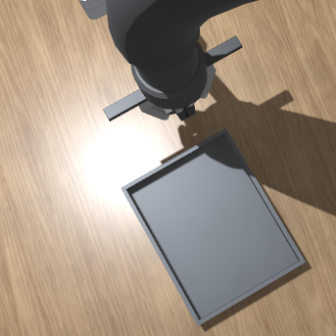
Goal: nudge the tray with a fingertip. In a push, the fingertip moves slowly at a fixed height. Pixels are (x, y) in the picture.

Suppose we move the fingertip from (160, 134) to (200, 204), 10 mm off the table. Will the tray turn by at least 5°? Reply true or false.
false
